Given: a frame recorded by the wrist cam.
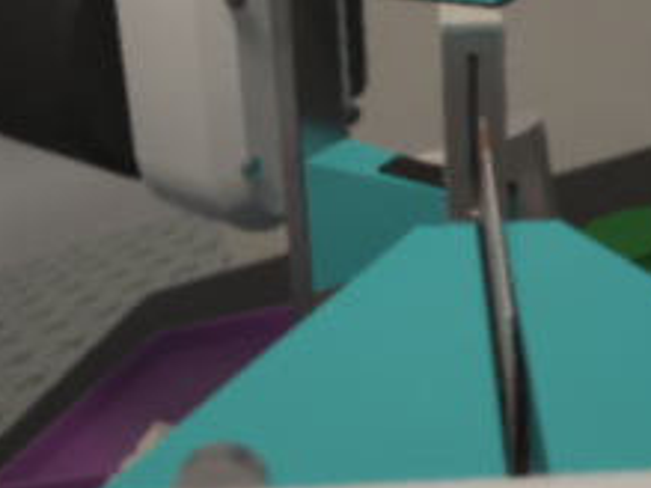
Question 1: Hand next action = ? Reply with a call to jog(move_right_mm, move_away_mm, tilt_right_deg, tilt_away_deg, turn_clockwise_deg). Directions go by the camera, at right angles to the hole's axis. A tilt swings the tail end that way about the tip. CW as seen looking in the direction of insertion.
jog(0.0, -0.4, 0, 0, 0)
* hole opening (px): x=475, y=135
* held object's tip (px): x=483, y=207
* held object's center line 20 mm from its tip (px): x=494, y=298
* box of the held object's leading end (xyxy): [479, 121, 487, 289]
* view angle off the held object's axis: 28°
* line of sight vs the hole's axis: 23°
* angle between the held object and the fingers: 1°
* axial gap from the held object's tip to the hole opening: 22.8 mm
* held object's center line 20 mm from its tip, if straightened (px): x=495, y=297
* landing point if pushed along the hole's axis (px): x=475, y=138
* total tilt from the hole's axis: 0°
